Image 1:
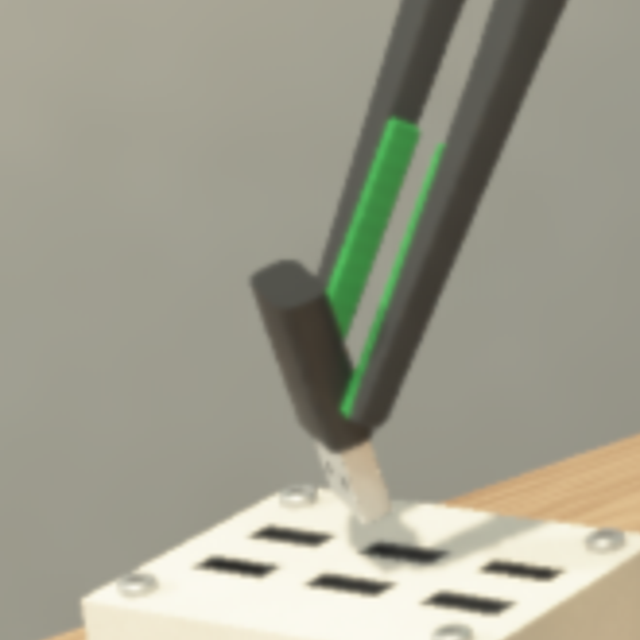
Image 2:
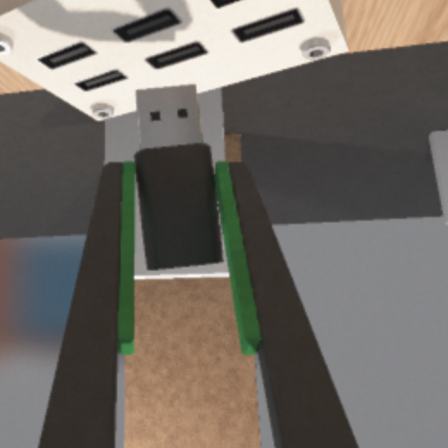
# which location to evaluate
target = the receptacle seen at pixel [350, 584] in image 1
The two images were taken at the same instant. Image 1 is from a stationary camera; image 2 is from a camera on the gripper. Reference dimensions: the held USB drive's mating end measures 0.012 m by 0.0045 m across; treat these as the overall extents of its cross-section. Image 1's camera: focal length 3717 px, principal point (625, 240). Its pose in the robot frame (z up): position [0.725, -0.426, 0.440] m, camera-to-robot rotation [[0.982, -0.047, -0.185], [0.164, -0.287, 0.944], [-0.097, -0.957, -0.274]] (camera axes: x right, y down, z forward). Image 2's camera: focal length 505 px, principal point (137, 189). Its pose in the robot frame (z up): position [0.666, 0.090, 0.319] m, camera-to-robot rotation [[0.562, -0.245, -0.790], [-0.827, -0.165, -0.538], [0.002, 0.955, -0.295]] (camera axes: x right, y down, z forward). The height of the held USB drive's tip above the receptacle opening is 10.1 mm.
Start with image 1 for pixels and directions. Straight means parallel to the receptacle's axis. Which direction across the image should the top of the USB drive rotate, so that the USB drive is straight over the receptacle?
Right
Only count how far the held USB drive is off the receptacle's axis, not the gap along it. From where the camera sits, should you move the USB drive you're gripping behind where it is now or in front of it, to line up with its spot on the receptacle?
In front
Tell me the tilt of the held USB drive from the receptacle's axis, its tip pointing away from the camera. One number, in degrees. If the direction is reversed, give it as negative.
10
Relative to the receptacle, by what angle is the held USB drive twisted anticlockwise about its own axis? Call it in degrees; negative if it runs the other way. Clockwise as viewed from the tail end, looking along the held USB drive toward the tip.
-32
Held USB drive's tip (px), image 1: (363, 502)
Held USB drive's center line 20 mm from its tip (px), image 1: (320, 378)
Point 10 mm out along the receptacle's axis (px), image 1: (341, 515)
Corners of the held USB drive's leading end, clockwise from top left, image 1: (332, 493), (361, 479), (394, 511), (365, 526)
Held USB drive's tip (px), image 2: (164, 89)
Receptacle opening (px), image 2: (176, 55)
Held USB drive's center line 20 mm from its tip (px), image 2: (176, 189)
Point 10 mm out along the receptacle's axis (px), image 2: (177, 98)
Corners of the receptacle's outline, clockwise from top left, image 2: (144, 59), (197, 40), (208, 52), (156, 69)
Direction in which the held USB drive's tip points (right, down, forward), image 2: [-0.11, -0.99, 0.07]
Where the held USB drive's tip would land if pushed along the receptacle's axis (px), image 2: (164, 44)
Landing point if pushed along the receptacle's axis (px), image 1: (371, 571)
